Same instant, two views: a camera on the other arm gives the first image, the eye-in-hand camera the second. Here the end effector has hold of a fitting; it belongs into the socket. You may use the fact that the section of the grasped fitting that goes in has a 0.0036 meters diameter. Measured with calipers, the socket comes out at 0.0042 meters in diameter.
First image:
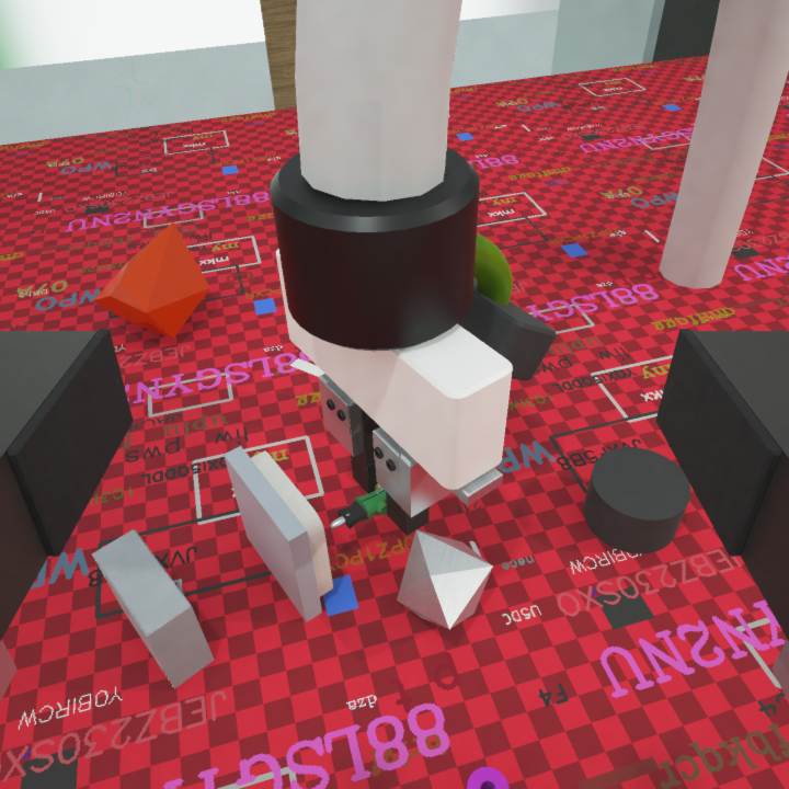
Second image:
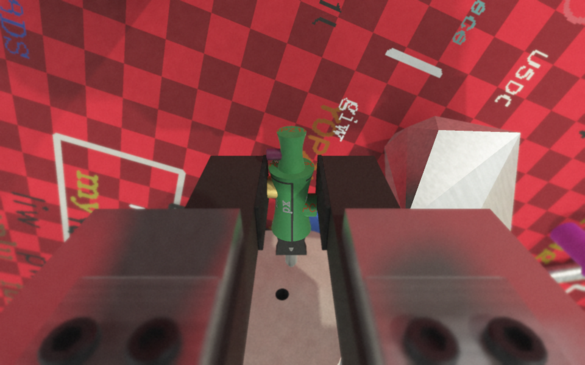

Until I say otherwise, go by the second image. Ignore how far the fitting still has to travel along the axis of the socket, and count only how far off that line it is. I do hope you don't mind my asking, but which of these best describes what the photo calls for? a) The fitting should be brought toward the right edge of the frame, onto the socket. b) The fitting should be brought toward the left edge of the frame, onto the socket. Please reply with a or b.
b
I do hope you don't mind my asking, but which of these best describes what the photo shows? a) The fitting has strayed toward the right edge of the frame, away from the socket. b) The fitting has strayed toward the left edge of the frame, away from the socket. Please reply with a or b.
a
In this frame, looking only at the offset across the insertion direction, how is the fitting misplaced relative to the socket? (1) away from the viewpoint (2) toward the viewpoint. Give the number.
1
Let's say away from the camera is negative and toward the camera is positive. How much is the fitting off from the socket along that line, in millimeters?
-3.9 mm
